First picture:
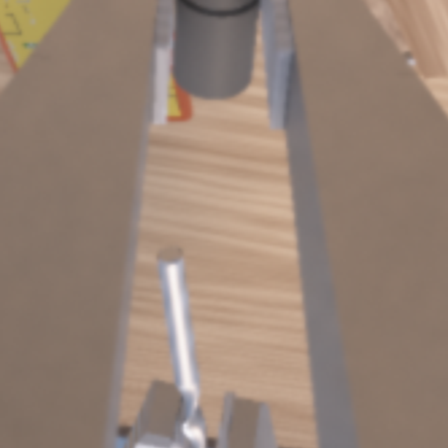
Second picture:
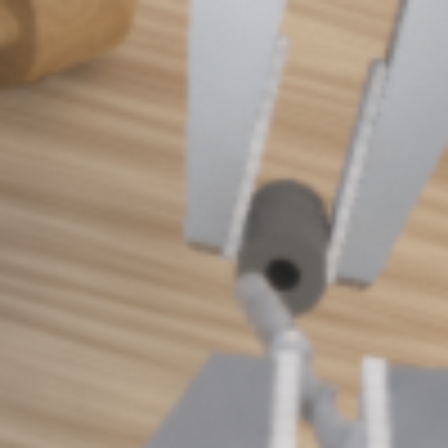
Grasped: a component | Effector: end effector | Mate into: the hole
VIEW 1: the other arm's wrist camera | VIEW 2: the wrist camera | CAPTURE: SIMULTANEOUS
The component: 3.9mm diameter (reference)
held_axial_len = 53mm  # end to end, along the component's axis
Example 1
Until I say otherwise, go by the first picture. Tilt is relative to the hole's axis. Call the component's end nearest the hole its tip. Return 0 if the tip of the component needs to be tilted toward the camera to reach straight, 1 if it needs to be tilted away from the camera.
0
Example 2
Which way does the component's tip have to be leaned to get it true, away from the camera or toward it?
Toward
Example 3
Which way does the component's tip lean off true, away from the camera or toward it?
Away
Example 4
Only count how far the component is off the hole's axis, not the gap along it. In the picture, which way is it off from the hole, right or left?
left
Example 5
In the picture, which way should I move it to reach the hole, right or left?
right
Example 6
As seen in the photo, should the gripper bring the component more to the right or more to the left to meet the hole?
It should bring it more to the right.
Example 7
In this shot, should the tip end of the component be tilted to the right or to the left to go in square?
It should be tilted to the right.
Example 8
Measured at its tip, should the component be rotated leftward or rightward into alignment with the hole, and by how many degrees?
Rightward, 9°
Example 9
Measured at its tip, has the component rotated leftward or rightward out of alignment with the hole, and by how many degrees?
Leftward, 9°
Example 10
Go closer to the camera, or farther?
Farther.
